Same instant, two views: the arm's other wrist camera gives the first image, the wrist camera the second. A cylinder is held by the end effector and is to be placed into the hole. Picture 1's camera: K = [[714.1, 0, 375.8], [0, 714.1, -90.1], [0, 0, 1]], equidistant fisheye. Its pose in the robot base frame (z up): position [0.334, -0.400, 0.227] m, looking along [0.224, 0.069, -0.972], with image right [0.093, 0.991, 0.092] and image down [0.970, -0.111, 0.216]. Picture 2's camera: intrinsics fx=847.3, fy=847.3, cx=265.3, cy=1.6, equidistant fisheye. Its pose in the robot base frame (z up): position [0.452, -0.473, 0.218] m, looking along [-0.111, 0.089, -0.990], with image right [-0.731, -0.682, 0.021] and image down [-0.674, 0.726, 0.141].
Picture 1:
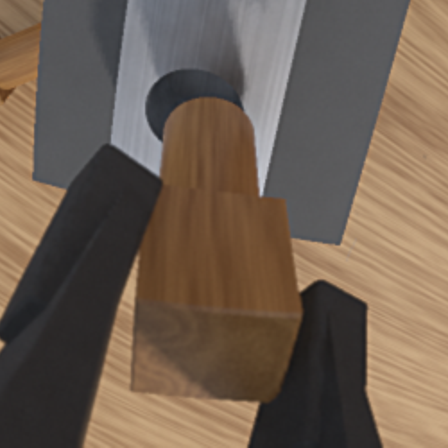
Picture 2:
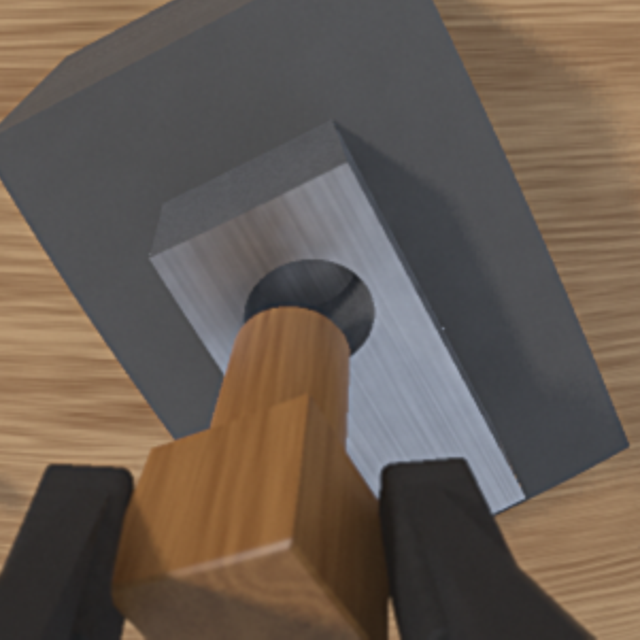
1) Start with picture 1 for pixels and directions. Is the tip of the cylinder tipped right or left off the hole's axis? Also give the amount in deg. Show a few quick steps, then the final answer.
Tip at (209,133)
50 mm back along its center line: (210,335)
If it were straight, that would be at (168,316)
The difference has a component of 45.3 px right
At about 7.51 px/mm, that's 45.3 / 7.51 = 6.0 mm
Its tail end leans asin(6.0 / 50) = 7° that way, so its tip points left
=> Left, 7 deg

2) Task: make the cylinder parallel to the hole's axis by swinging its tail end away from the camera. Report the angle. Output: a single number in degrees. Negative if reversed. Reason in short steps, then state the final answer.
Tip at (209,133)
50 mm back along its center line: (210,335)
If it were straight, that would be at (168,316)
The difference has a component of 10.8 px farther from the camera
At about 4.84 px/mm, that's 10.8 / 4.84 = 2.2 mm
Its tail end leans asin(2.2 / 50) = 3° that way, so its tip points closer to the camera
=> -3

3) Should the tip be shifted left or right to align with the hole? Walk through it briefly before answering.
Tip at (209,133), hole at (194,114)
Gap along the axis ≈ 7.1 mm
Pushed straight in, it lands at (213,115)
Its miss has a component of 19.0 px right
Scale that way ≈ 4.99 px/mm
Offset = 19.0 / 4.99 = 3.8 mm
=> Left
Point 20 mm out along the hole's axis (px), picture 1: (179,167)
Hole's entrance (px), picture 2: (309,317)
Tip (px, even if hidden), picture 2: (291,354)
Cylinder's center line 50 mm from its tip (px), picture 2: (249,604)
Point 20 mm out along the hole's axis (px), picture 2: (319,388)
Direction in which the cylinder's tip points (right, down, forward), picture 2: [0.11, -0.15, 0.98]
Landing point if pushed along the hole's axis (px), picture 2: (289,330)

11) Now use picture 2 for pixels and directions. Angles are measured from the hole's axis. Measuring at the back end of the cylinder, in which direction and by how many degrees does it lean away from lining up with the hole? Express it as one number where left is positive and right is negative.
+7°

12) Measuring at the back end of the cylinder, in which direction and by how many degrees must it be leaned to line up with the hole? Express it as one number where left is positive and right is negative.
-7°

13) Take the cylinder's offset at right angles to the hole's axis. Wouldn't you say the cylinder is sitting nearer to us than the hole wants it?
No
